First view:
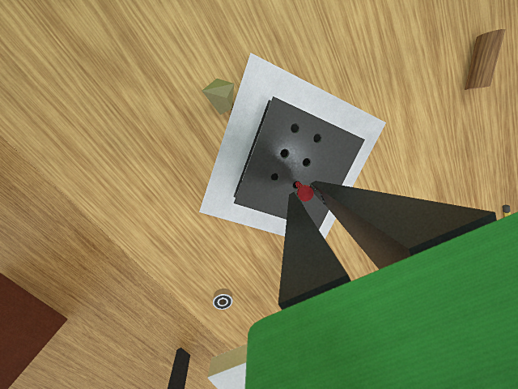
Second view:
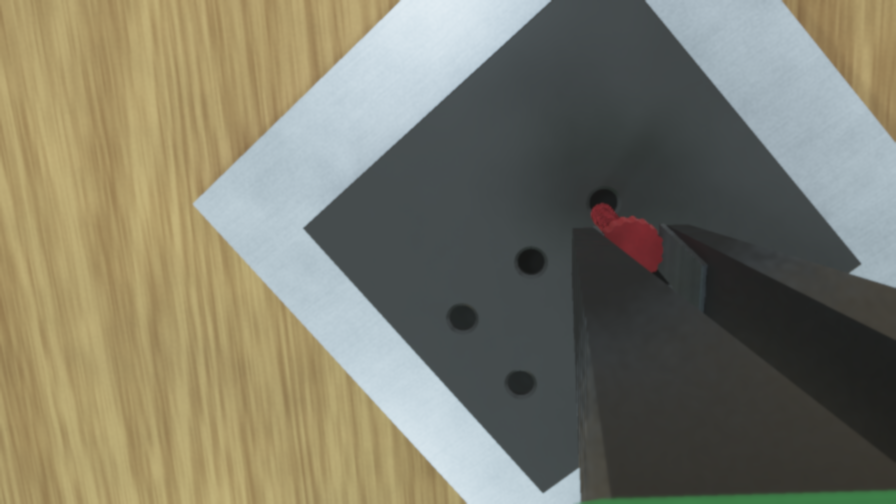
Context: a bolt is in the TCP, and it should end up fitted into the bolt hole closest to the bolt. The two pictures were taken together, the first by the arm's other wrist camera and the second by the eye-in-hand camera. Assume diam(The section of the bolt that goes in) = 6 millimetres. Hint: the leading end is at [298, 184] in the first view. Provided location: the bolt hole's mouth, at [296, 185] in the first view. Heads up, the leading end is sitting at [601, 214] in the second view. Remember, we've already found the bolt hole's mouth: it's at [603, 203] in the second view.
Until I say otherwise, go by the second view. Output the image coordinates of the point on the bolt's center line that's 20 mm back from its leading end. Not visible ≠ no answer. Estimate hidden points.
[617, 234]
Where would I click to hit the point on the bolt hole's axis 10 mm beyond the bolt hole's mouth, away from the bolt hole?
[606, 209]
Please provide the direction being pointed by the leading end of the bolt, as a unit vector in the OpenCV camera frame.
[0.00, -0.30, 0.95]
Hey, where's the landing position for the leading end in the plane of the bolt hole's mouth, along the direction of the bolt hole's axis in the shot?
[600, 211]
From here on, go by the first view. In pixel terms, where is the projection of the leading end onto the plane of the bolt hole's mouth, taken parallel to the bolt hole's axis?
[296, 182]
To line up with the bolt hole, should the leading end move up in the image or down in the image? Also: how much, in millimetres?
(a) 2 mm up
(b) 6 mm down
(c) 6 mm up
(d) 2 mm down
d
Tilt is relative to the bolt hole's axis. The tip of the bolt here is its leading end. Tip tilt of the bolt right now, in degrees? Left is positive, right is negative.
-8°
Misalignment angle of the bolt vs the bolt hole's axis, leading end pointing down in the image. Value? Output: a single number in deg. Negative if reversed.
1
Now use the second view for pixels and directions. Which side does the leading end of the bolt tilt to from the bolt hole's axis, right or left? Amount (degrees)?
7 deg left
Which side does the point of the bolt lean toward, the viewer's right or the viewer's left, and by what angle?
The viewer's left, 7°
